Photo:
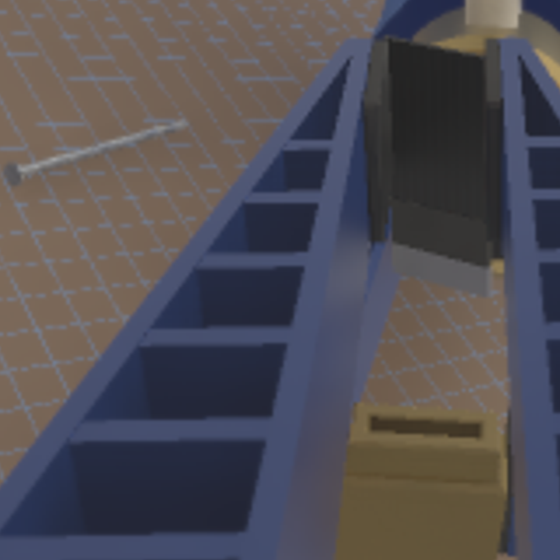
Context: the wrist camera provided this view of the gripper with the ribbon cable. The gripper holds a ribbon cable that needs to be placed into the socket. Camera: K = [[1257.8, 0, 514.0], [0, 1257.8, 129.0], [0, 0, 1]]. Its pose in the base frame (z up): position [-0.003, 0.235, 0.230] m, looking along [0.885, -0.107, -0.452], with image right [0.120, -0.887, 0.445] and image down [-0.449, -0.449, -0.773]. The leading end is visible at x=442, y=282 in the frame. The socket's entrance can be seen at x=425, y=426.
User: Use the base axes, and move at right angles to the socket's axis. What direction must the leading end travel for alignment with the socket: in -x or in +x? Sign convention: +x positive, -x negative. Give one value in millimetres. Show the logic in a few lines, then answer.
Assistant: Move right ≈ 0.1 mm, along [0.10, -0.94, 0.33]
Move away from the camera ≈ -2.9 mm, along [0.99, 0.13, 0.06]
x: 0.1 × 0.1 + -2.9 × 0.99 = -2.9 mm
So: -2.9

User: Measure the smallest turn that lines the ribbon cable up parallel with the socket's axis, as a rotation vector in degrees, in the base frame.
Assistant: [7, -4, 2]

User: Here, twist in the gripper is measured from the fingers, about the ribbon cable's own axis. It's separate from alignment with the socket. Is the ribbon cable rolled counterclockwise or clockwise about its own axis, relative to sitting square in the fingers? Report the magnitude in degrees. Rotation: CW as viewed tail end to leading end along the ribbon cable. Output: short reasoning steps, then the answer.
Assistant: Across its leading end, its midline runs from x=395, y=269 to x=490, y=296
Square in the fingers, that would run from x=388, y=283 to x=496, y=281
So it's rolled about 27° clockwise
So: Clockwise, 27°

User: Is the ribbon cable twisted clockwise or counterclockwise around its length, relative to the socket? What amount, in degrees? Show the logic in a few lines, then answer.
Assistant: Across its leading end, its midline runs from x=395, y=269 to x=490, y=296
Matched to the socket, that would run from x=388, y=283 to x=496, y=281
So it's rolled about 27° clockwise
So: Clockwise, 27°

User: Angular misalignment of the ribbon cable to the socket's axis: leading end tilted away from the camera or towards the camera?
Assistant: Towards

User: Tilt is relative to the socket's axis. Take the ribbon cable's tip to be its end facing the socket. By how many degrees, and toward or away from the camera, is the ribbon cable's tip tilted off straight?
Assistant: 6 degrees, toward the camera.

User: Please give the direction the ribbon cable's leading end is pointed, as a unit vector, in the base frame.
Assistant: [0.01, -0.44, -0.90]
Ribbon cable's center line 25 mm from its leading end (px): x=437, y=85
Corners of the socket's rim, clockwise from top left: x=370, y=415, x=481, y=422, x=482, y=437, x=368, y=429
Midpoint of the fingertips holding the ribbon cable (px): x=437, y=104
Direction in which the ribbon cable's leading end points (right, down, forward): [-0.01, 0.89, 0.46]
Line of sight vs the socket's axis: 43°

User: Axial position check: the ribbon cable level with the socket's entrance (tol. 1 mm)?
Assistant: No
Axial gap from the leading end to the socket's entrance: 20.4 mm
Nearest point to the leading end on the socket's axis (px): x=440, y=299
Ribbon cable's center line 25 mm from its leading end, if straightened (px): x=463, y=98
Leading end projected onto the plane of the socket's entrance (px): x=427, y=408
